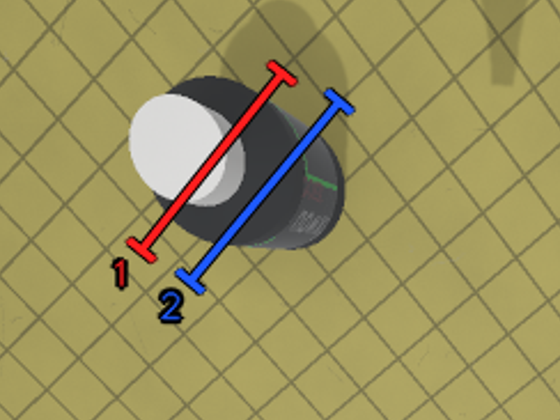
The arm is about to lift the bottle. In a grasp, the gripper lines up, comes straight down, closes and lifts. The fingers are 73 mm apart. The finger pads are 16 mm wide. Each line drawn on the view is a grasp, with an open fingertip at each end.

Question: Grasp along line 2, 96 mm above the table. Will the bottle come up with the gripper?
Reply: No.
